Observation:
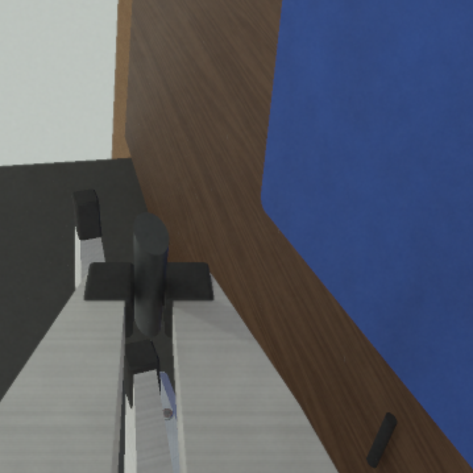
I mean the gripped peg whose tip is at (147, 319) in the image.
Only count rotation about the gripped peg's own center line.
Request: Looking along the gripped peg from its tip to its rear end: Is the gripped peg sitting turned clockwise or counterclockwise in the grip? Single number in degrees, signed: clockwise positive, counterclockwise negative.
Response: 22

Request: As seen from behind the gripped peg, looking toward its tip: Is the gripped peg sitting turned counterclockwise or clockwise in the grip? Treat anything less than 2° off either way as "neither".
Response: counterclockwise

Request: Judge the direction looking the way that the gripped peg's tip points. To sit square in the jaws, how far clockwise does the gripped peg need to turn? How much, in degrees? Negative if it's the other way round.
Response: 22

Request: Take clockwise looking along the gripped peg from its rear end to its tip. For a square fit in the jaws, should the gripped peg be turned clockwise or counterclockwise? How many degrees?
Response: clockwise, 22°
